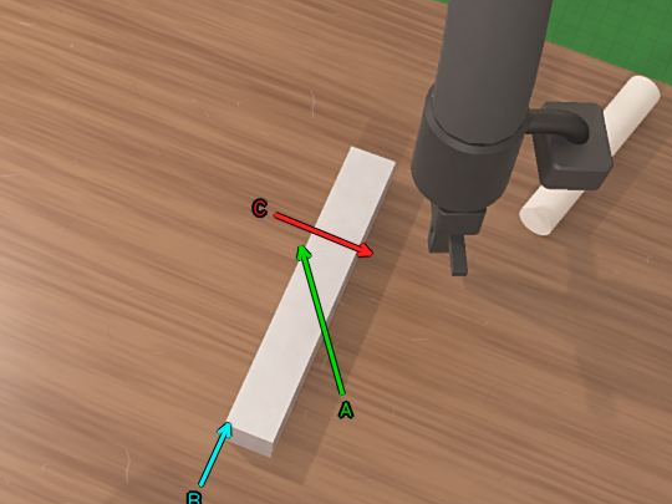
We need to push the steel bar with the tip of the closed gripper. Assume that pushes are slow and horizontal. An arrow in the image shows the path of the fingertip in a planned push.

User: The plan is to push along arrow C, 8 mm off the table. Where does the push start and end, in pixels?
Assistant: From (276, 215) to (369, 253)

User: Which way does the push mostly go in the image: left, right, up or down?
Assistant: right

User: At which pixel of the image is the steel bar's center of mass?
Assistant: (312, 296)

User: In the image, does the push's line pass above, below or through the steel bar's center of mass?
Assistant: Above it

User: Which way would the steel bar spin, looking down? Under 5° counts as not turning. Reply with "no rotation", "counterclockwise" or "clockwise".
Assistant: clockwise
